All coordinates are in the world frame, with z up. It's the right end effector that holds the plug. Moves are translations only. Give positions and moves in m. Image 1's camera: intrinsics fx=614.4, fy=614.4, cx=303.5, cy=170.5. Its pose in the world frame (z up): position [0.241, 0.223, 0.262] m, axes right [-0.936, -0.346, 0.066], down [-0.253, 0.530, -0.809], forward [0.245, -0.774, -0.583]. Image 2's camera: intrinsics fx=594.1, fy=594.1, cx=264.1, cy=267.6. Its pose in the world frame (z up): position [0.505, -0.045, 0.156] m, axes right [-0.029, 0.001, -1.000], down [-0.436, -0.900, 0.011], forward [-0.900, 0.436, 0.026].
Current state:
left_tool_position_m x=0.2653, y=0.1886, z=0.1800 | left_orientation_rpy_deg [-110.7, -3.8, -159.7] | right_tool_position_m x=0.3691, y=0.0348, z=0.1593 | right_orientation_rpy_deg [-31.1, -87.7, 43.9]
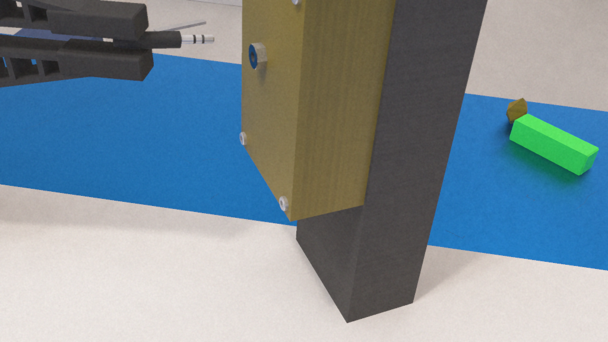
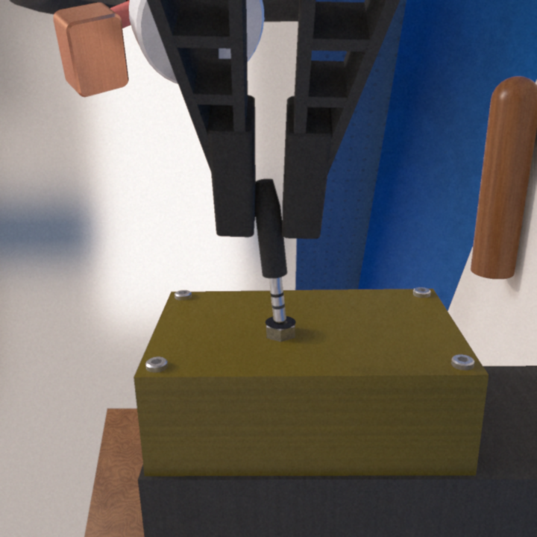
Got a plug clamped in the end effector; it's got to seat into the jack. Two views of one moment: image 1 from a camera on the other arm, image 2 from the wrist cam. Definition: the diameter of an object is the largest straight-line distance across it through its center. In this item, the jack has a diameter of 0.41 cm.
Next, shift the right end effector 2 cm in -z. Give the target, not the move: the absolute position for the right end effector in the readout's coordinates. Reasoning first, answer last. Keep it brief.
Now at x=0.3691, y=0.0348, z=0.1593
Move by x=0.0000, y=0.0000, z=-0.0200
x: 0.3691 + 0.0000 = 0.3691
y: 0.0348 + 0.0000 = 0.0348
z: 0.1593 - 0.0200 = 0.1393
Answer: x=0.3691, y=0.0348, z=0.1393

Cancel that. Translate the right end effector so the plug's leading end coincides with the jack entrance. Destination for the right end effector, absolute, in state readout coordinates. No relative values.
x=0.3483, y=0.0421, z=0.1592
